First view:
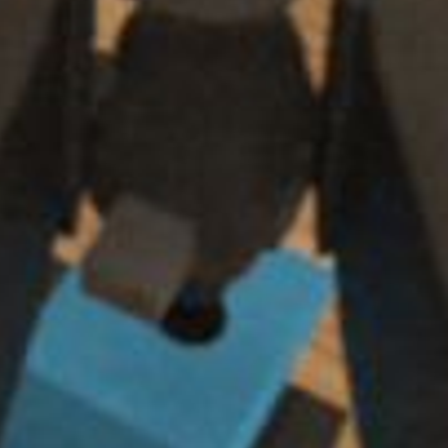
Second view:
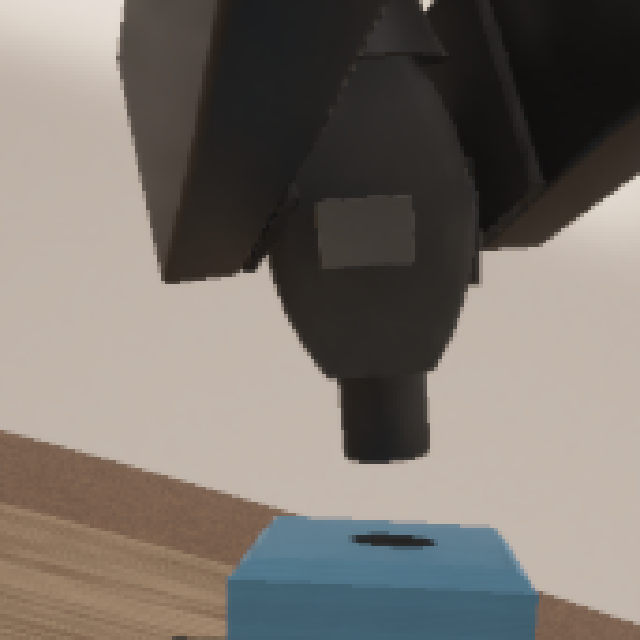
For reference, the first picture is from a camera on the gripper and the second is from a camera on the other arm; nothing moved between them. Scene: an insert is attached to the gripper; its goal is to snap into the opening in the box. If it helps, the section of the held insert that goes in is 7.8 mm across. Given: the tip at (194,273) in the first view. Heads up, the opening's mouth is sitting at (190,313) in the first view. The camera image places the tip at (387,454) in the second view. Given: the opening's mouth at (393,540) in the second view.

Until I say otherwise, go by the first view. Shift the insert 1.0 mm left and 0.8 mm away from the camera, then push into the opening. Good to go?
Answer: Not yet. That move goes the wrong way. Swing the insert's back end 8° right and 6° away from the camera, pivoting on its tip. Shift the insert 1.0 mm right and 0.8 mm away from the camera. Then push it straight in.

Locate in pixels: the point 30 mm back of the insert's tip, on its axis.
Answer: (207,88)

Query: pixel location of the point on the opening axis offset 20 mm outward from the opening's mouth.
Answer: (234,199)

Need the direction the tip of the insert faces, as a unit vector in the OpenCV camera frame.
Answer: [-0.06, 0.60, 0.80]

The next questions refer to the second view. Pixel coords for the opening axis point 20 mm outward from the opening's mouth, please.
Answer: (405,320)

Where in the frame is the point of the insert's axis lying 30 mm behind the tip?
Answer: (360,117)

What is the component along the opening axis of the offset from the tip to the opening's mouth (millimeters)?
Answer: 7.9 mm

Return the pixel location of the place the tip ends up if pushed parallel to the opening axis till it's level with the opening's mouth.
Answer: (383,541)

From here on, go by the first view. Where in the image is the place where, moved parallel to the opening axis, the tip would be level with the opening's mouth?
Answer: (178,315)
